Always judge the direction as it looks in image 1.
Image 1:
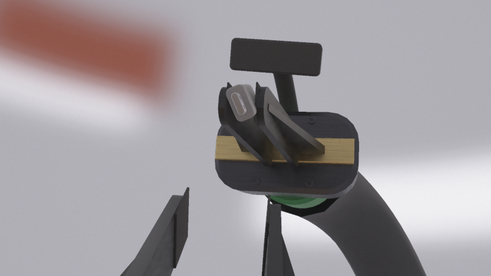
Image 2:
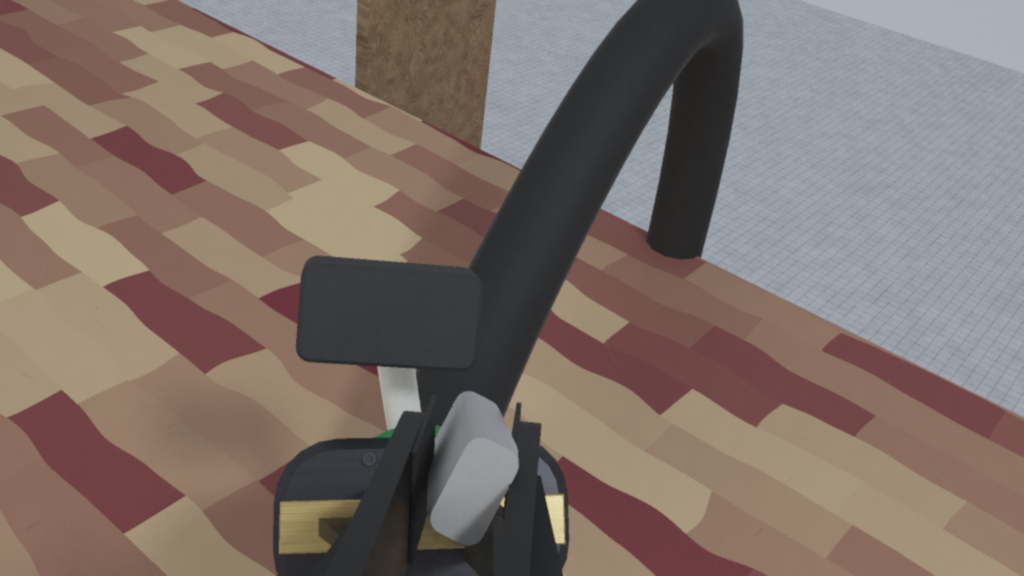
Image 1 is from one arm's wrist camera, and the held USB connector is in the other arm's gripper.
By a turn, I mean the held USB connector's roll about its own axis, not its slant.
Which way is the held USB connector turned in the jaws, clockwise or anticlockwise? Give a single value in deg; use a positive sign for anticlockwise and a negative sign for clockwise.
23
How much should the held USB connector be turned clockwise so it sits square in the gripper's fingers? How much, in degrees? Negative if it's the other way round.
23
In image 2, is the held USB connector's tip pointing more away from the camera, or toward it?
away
